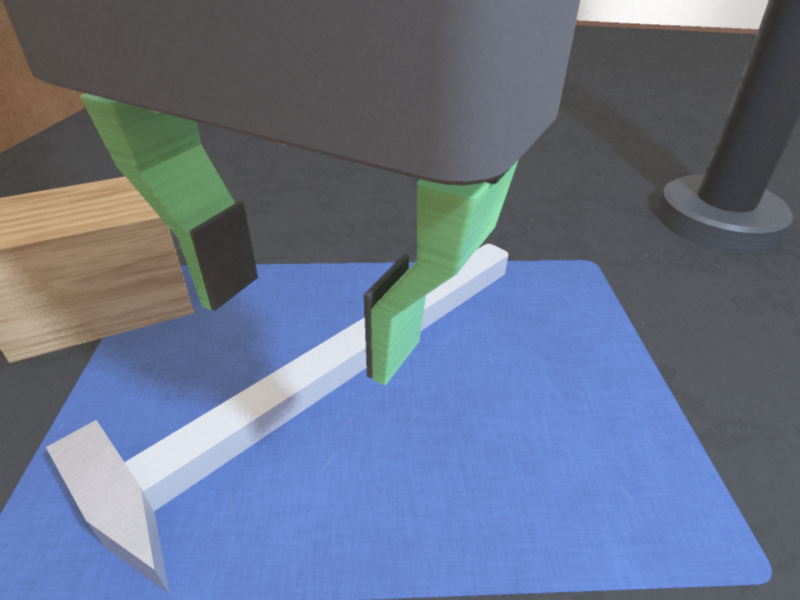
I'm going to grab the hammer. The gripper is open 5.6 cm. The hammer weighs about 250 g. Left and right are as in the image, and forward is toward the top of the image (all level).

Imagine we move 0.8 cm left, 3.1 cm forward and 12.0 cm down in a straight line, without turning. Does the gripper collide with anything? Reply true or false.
true
